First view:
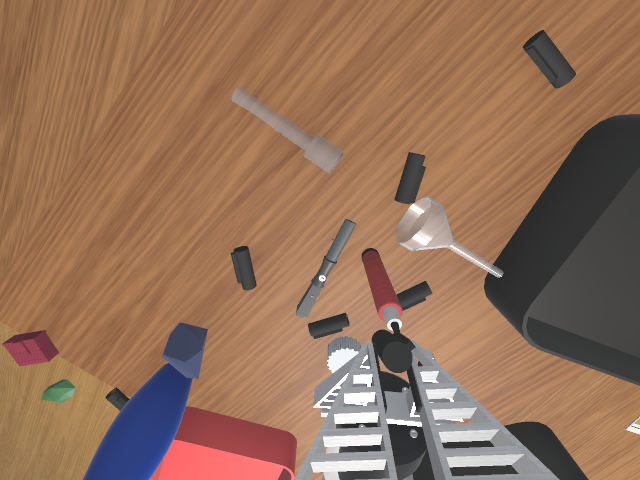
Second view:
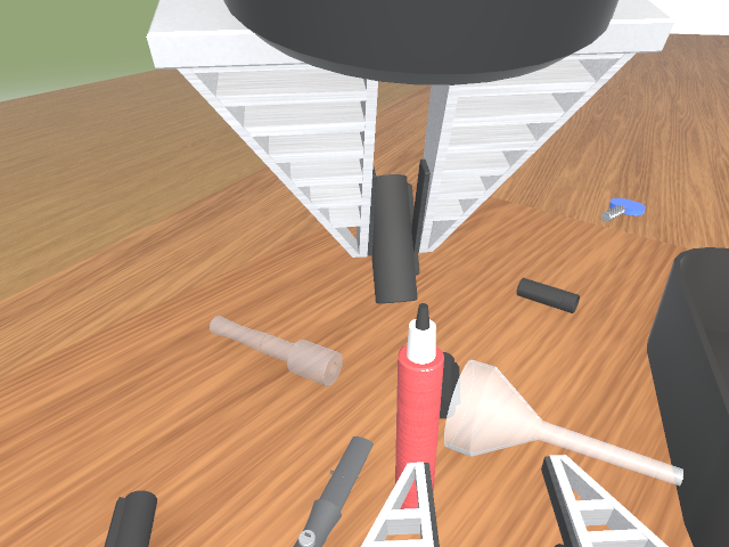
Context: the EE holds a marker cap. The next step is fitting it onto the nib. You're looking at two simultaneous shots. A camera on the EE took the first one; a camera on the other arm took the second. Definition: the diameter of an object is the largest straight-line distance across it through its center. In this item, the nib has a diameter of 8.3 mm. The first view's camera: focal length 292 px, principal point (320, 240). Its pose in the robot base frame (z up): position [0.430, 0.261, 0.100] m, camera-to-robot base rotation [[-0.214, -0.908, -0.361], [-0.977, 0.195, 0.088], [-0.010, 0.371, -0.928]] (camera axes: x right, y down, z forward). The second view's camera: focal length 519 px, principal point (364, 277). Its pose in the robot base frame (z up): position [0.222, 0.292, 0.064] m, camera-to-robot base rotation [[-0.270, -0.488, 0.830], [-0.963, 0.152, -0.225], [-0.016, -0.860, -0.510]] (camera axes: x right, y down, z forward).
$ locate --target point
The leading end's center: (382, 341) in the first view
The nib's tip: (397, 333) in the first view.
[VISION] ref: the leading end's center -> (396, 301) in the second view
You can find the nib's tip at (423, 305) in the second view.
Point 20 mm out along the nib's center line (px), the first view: (409, 365)
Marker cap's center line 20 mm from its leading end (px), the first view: (390, 350)
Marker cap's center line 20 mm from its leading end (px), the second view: (390, 226)
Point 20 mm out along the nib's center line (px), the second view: (426, 239)
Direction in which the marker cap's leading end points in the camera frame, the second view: [0.09, 1.00, -0.01]
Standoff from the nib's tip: 0.0031 m
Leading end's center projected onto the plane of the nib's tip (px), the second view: (396, 311)
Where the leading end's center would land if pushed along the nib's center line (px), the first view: (381, 337)
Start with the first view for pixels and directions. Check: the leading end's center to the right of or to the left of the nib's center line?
Left
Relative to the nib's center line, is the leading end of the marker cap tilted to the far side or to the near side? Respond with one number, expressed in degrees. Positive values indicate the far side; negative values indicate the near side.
31
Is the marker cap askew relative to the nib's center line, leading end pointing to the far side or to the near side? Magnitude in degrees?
31 degrees to the far side
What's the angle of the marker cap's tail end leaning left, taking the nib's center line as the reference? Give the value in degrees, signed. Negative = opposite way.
-7
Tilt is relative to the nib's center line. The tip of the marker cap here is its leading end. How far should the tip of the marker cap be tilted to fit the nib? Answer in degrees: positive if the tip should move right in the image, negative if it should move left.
+7°
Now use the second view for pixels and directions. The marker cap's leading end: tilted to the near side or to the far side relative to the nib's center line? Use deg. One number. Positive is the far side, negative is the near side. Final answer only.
-31
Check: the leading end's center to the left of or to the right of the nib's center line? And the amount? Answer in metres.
0.0071 m left
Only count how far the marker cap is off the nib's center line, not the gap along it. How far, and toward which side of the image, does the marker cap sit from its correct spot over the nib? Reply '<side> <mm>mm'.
left 7.1mm
